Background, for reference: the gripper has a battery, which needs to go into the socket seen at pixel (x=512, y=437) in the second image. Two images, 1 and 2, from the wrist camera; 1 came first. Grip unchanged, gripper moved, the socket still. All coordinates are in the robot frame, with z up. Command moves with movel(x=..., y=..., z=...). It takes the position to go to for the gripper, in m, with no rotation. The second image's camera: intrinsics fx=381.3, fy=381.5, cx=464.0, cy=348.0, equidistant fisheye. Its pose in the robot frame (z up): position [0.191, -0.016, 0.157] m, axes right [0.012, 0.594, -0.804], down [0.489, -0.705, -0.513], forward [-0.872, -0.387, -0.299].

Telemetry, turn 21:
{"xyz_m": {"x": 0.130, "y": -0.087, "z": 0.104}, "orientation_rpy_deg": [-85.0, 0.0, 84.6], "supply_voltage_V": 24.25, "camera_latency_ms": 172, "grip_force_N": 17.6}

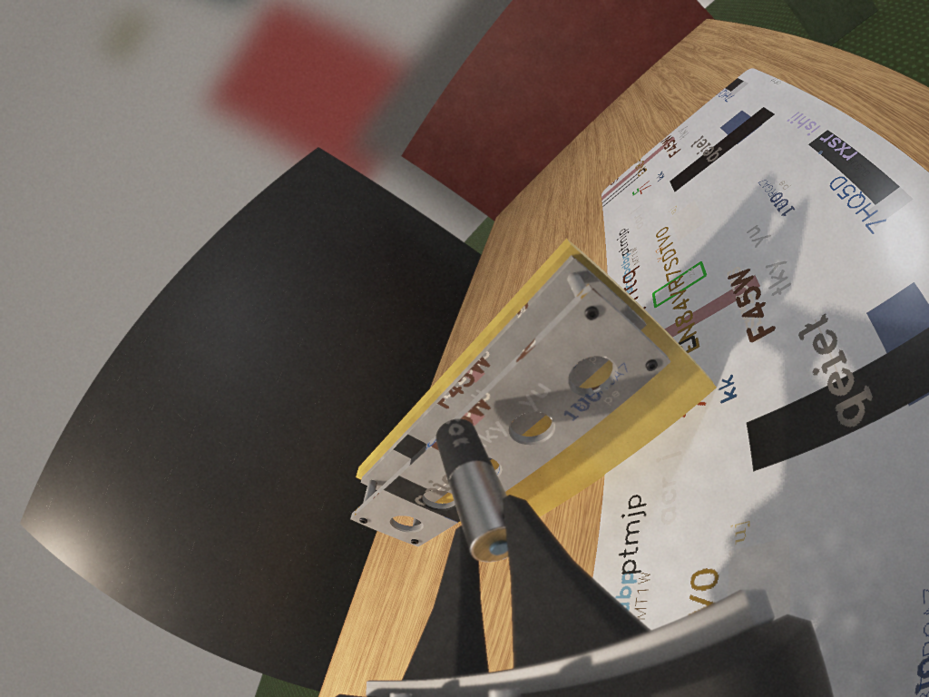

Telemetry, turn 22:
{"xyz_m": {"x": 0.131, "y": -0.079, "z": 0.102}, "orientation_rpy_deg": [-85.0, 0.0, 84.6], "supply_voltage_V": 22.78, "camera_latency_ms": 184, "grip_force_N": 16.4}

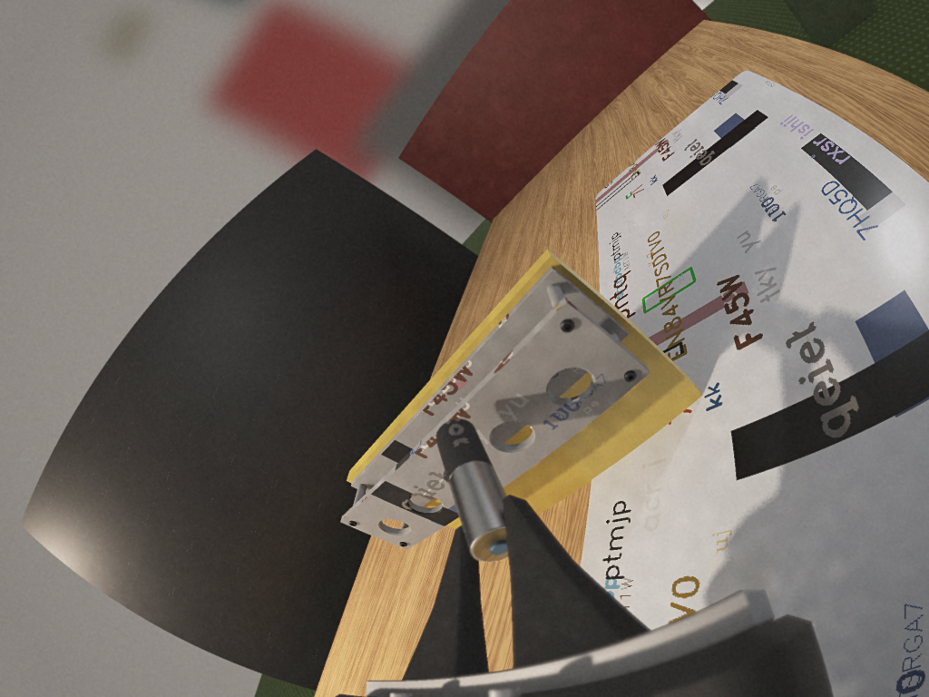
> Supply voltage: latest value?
22.78 V

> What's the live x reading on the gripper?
0.131
